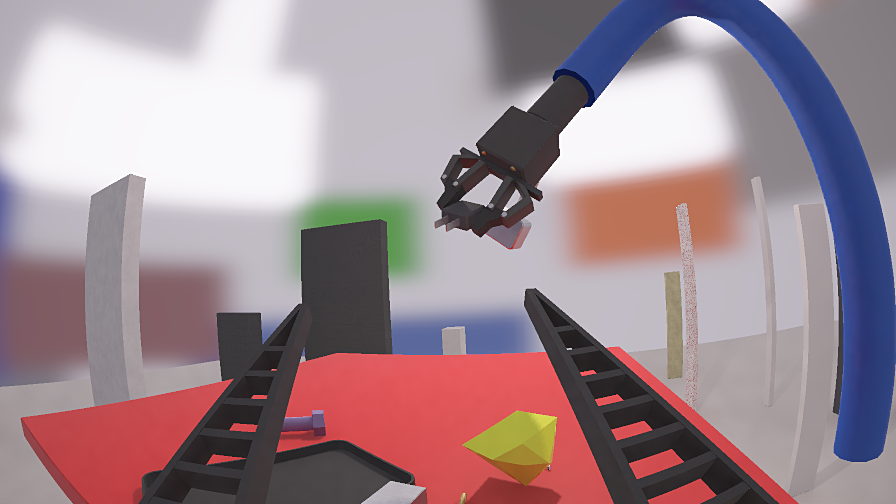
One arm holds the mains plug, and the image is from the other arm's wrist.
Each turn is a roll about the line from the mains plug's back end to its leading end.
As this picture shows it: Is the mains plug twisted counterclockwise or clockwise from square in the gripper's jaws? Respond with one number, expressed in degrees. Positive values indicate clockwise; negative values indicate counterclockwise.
-18
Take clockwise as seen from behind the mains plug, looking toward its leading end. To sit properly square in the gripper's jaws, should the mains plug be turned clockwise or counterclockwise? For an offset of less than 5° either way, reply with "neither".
counterclockwise
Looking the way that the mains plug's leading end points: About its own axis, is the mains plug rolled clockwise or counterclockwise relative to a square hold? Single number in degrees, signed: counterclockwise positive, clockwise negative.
-18
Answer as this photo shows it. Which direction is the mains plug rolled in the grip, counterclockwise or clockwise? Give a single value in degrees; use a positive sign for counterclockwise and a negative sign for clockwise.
18
